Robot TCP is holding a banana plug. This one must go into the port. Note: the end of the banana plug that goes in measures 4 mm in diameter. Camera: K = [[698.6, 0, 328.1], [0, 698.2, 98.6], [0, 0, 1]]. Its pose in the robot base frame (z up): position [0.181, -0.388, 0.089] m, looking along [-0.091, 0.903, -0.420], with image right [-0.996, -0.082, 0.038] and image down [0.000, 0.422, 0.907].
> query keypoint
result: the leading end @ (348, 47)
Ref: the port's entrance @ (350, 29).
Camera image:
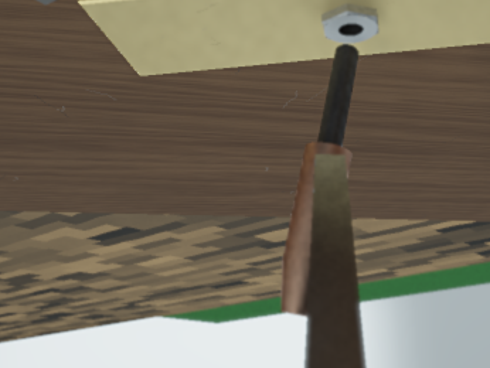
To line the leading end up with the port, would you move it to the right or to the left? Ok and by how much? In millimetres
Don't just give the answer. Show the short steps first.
Leading end at (348, 47), port at (350, 29)
Gap along the axis ≈ 2.2 mm
Pushed straight in, it lands at (347, 36)
Its miss has a component of 3.9 px to the left
Scale that way ≈ 6.03 px/mm
Offset = 3.9 / 6.03 = 0.6 mm
Answer: Right, 0.6 mm
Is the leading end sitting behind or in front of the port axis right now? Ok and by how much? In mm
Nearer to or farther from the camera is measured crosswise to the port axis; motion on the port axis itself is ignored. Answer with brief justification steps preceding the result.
Leading end at (348, 47), port at (350, 29)
Gap along the axis ≈ 2.2 mm
Pushed straight in, it lands at (347, 36)
Its miss has a component of 6.1 px away from the viewer
Scale that way ≈ 3.04 px/mm
Offset = 6.1 / 3.04 = 2.0 mm
Answer: Behind, 2.0 mm
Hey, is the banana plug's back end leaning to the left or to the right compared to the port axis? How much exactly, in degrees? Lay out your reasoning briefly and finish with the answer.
Leading end at (348, 47)
30 mm back along its center line: (314, 225)
If it were straight, that would be at (358, 225)
The difference has a component of 44.1 px to the left
At about 6.69 px/mm, that's 44.1 / 6.69 = 6.6 mm
Its back end leans asin(6.6 / 30) = 13° that way, so its leading end points to the right
Answer: Left, 13 deg
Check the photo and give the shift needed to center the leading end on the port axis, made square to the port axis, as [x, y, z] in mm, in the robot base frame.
[-0.4, -2.1, 0.0]
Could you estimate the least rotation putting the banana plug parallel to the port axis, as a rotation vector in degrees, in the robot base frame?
[5, -12, 0]
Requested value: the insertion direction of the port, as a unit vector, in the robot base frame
[0.00, 0.00, -1.00]
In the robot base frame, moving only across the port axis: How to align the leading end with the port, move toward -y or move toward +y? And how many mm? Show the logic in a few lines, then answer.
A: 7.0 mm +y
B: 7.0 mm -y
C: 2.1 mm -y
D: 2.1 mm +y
Move to the right ≈ 0.6 mm, along [-0.99, -0.14, 0.00]
Move away from the viewer ≈ -2.0 mm, along [-0.14, 0.99, 0.00]
y: 0.6 × -0.14 + -2.0 × 0.99 = -2.1 mm
Answer: C
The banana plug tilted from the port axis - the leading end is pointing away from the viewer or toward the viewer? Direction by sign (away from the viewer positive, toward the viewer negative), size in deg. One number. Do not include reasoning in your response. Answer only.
-3
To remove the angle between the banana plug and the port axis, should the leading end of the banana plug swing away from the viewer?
Yes
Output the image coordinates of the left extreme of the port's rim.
(338, 30)
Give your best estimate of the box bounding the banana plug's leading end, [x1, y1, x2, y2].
[339, 43, 356, 51]
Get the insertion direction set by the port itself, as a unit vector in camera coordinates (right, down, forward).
[-0.04, -0.91, 0.42]
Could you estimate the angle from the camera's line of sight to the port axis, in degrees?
60 deg
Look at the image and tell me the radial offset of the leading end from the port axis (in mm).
2.1 mm
